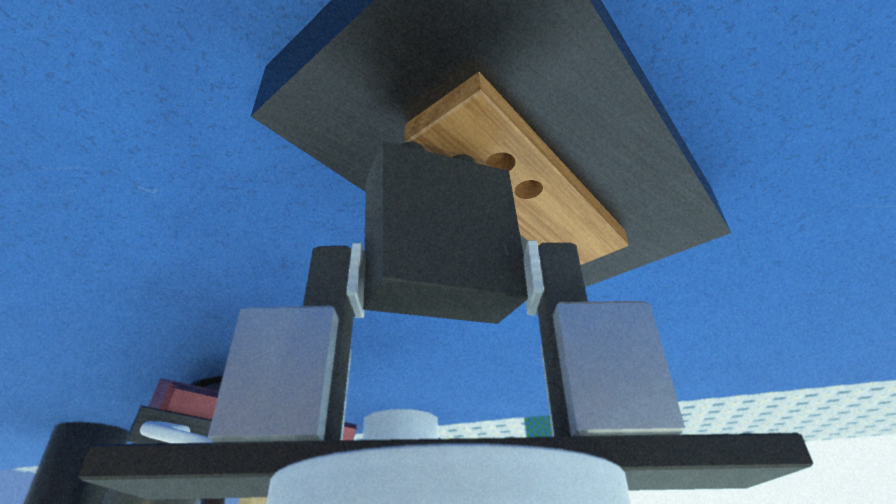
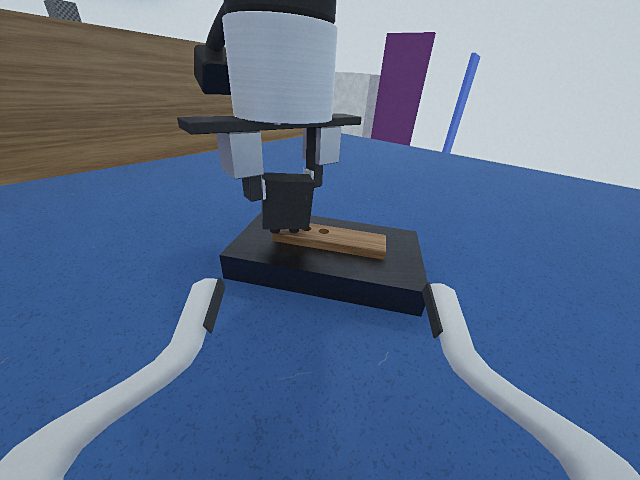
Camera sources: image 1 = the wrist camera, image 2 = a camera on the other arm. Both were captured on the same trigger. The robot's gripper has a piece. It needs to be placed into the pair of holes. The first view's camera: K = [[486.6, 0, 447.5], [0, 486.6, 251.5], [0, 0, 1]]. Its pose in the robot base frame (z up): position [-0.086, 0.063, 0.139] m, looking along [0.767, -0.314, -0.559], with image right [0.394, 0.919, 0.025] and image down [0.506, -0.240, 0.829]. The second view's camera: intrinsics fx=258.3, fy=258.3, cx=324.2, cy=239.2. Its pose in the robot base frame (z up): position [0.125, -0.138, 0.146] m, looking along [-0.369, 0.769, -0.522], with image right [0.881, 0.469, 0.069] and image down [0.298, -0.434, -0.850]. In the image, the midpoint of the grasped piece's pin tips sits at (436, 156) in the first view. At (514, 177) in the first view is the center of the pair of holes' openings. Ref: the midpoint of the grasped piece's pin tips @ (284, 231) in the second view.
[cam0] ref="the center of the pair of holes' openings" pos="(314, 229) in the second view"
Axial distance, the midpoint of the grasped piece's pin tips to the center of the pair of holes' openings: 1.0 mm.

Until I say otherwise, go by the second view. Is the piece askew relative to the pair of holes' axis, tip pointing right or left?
Left
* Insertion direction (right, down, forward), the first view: [-0.03, -0.83, 0.56]
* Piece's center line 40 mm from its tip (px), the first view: (444, 273)

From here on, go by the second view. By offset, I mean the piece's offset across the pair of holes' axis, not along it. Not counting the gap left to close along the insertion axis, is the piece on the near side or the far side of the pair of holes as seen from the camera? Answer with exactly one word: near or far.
near
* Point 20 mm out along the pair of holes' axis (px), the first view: (521, 227)
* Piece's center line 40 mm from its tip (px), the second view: (287, 187)
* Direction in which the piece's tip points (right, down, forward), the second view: [-0.14, 0.84, 0.53]
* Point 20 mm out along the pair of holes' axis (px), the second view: (316, 209)
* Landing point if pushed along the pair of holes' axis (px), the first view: (436, 154)
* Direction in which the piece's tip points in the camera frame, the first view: [-0.07, -0.86, 0.51]

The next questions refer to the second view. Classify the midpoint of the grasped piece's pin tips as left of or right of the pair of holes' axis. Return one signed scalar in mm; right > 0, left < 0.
-27

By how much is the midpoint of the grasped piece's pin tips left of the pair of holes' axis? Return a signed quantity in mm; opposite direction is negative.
+27
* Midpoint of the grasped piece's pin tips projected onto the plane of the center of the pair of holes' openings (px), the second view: (284, 232)

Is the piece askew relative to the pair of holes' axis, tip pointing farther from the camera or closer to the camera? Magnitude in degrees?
Farther, 1 deg
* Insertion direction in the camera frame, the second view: [-0.07, 0.85, 0.52]

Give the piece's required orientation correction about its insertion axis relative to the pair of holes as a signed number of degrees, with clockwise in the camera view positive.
27°

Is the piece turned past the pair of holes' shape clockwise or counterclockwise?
counterclockwise

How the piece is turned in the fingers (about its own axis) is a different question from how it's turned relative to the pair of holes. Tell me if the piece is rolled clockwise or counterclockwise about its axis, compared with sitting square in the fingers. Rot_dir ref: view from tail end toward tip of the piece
Clockwise

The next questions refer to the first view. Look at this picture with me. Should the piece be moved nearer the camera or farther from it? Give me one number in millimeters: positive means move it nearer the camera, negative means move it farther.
-13 mm

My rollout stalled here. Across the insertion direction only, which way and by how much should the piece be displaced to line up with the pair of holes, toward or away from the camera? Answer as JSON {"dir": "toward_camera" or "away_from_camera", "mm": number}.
{"dir": "away_from_camera", "mm": 13}
